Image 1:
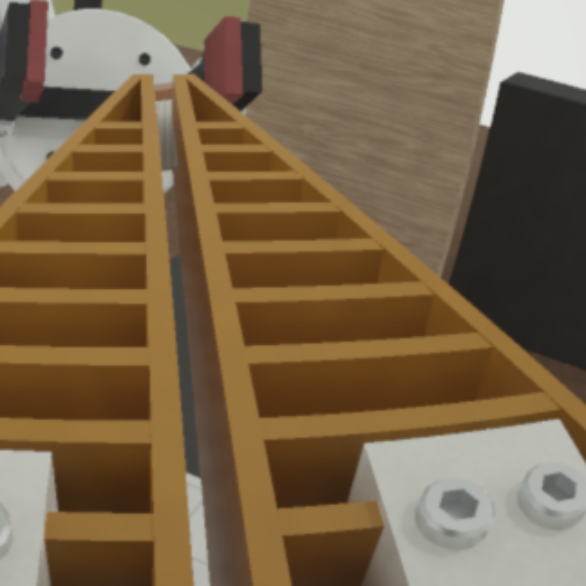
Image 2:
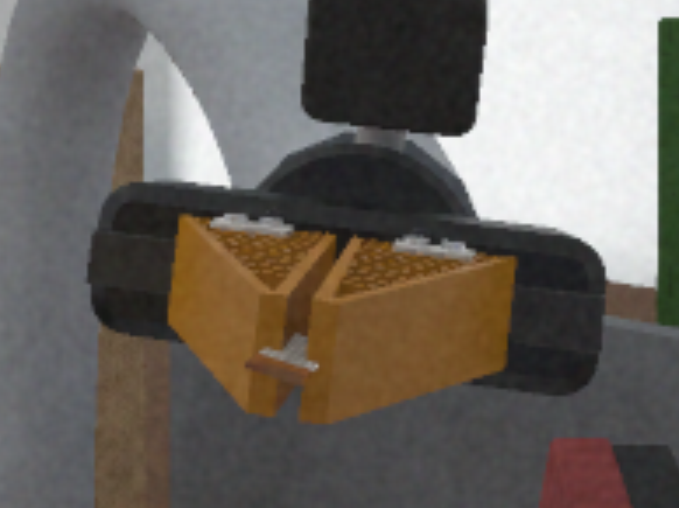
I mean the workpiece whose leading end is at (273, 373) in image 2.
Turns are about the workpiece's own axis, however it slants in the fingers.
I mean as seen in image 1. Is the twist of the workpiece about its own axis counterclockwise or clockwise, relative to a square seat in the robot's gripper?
counterclockwise
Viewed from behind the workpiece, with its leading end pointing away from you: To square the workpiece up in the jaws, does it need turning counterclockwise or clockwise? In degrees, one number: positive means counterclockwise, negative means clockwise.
-9.3
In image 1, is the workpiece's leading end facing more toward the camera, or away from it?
away
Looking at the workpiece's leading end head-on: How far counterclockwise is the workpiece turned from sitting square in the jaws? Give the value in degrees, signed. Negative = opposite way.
-9.3
